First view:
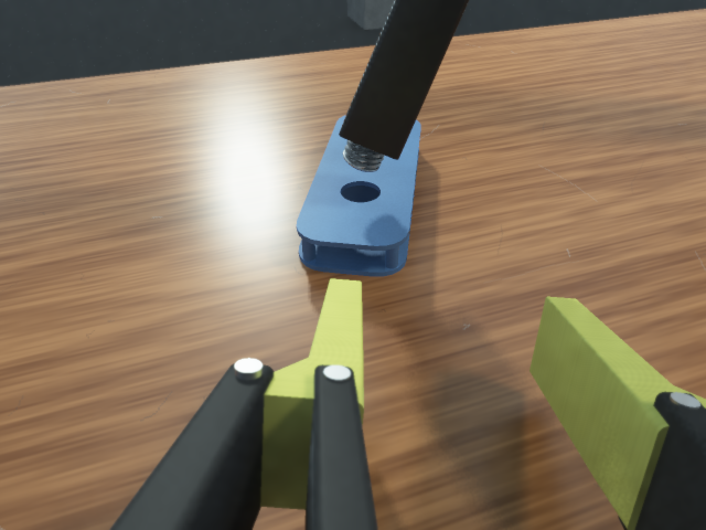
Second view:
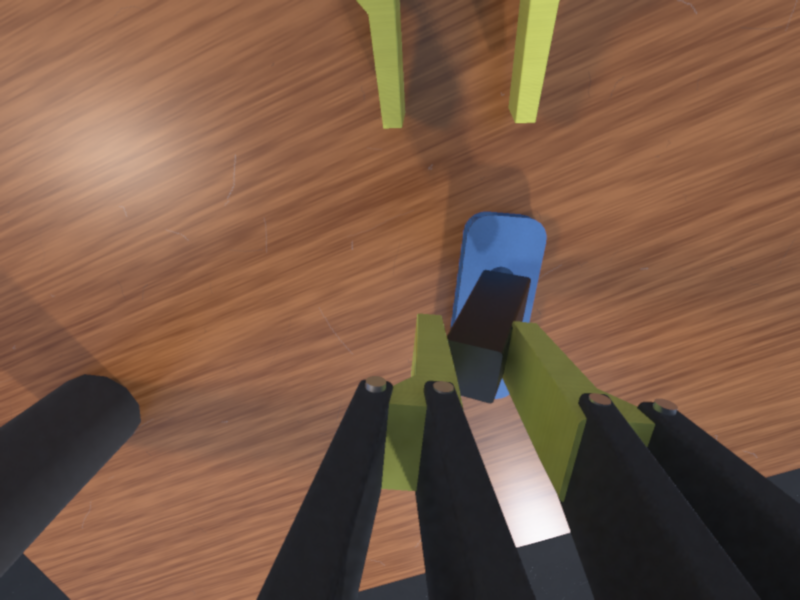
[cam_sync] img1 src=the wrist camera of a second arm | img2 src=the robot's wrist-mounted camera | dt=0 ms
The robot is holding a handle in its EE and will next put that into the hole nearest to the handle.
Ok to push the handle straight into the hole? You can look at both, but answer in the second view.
No. Tilt the handle's tail end 20 degrees right, pivoting on its leading end. Then push it straight in.
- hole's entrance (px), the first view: [360, 191]
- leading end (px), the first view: [360, 161]
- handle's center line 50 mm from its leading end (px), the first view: [413, 38]
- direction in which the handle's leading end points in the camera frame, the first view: [-0.35, 0.69, 0.63]
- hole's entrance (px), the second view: [499, 281]
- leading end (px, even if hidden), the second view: [505, 289]
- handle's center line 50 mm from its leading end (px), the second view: [490, 322]
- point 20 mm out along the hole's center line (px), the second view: [508, 292]
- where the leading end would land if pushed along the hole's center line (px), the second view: [499, 280]
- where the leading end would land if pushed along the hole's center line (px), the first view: [360, 191]
